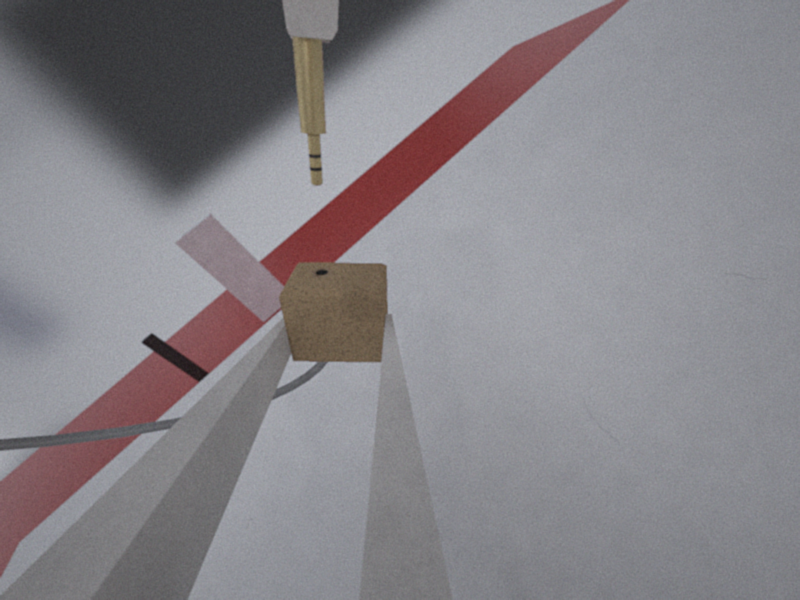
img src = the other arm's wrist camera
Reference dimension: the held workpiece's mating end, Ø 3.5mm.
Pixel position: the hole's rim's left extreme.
(315, 273)
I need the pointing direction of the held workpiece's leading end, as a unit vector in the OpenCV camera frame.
[-0.06, 0.85, 0.53]
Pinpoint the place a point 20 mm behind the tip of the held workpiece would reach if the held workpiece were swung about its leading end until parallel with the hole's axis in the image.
(307, 107)
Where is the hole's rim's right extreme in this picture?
(328, 271)
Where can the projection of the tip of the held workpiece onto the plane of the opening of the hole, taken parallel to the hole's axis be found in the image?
(327, 271)
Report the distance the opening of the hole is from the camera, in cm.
12.2 cm
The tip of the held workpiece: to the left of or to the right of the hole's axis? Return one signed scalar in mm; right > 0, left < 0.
2
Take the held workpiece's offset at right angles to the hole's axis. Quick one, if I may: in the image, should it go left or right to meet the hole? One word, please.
left
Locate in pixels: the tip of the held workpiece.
(317, 184)
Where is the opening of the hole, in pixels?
(321, 272)
